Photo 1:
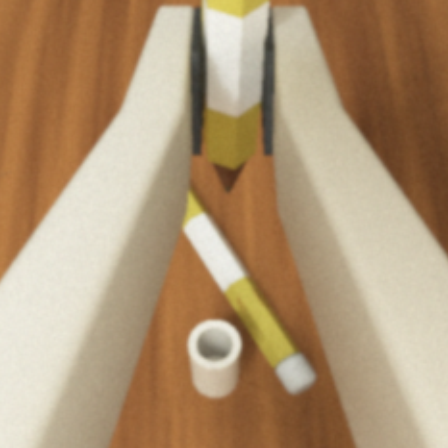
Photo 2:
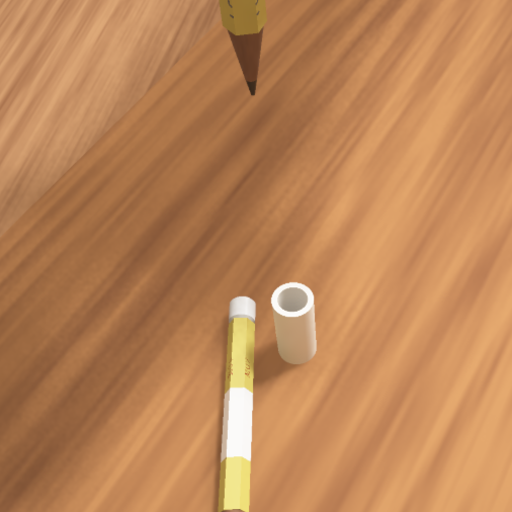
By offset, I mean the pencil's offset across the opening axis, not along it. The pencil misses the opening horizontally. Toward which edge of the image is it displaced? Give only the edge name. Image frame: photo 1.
right

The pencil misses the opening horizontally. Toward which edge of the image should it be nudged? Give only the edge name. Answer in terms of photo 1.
left

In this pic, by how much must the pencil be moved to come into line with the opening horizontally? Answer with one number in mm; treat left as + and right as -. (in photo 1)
+3.1 mm

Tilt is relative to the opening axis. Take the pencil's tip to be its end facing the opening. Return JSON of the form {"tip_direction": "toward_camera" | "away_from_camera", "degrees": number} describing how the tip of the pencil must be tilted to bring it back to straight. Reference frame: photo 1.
{"tip_direction": "toward_camera", "degrees": 2}

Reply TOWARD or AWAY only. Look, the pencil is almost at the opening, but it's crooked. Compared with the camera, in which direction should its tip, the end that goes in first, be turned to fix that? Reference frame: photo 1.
TOWARD

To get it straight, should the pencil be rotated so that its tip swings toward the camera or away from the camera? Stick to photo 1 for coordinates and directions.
Toward the camera

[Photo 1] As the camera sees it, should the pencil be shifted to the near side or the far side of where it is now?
the near side

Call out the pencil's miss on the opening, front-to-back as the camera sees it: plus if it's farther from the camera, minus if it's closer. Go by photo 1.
+2.5 mm
